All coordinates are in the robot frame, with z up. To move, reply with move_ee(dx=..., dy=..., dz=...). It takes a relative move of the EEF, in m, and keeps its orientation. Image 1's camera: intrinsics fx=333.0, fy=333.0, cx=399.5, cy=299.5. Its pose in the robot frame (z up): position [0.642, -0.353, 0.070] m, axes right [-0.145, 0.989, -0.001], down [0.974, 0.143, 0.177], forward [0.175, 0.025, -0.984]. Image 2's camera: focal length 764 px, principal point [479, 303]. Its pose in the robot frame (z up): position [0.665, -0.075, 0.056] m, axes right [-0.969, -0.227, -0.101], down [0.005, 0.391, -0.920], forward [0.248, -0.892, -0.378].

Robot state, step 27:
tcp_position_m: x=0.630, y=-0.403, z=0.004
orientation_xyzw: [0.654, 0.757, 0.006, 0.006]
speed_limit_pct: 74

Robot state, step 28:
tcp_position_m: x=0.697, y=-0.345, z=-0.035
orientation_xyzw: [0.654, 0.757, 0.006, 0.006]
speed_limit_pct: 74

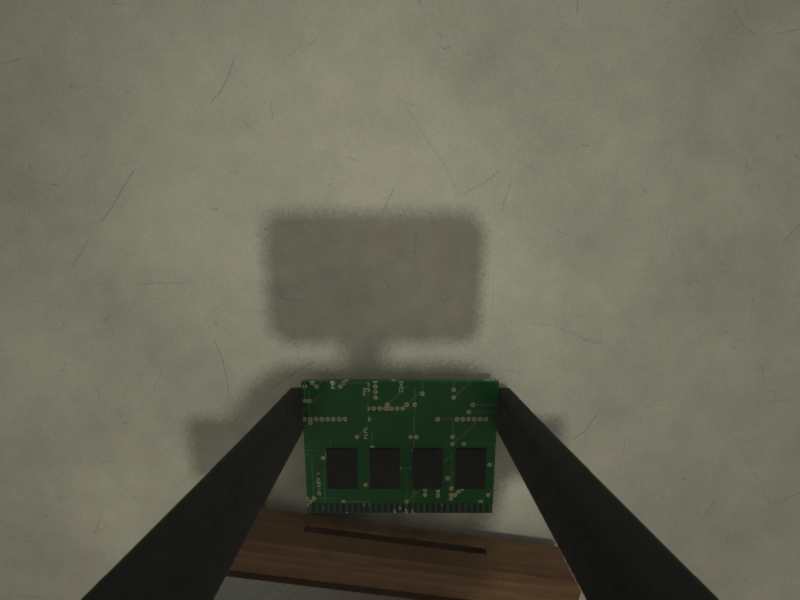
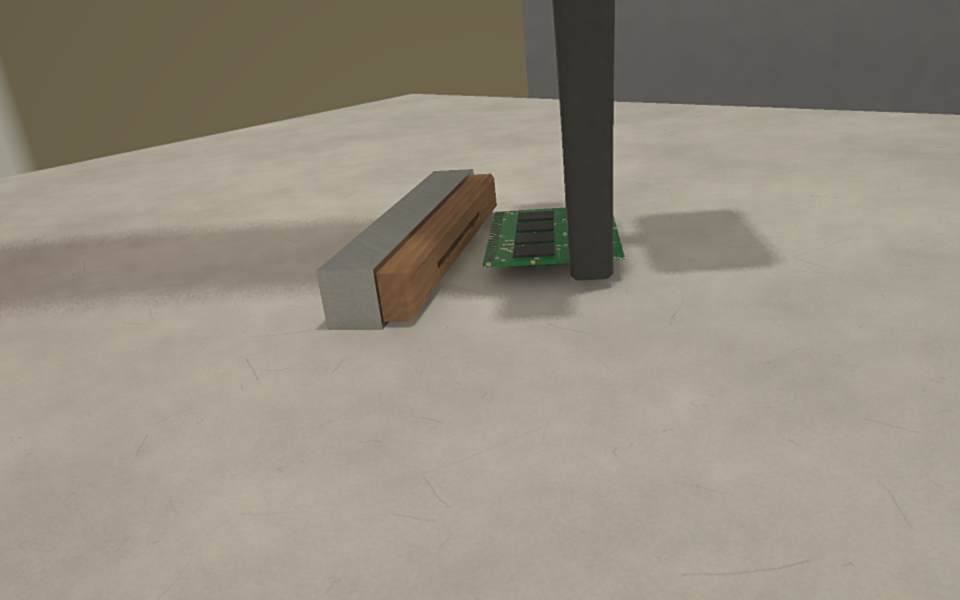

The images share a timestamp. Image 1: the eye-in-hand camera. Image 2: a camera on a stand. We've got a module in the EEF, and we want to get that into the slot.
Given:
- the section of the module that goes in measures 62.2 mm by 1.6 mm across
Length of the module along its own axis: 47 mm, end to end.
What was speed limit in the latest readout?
74%
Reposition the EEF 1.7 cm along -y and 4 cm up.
move_ee(dx=0.000, dy=-0.017, dz=0.040)
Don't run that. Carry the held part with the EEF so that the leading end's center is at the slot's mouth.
move_ee(dx=0.011, dy=0.000, dz=0.000)
